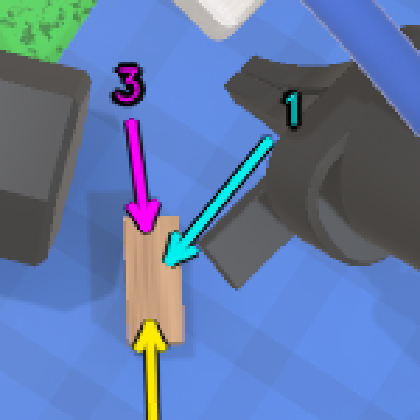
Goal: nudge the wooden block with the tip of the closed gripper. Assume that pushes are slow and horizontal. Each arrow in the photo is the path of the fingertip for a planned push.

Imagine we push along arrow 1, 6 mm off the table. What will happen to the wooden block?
It slides, and turns counterclockwise by about 20° (seen from above).
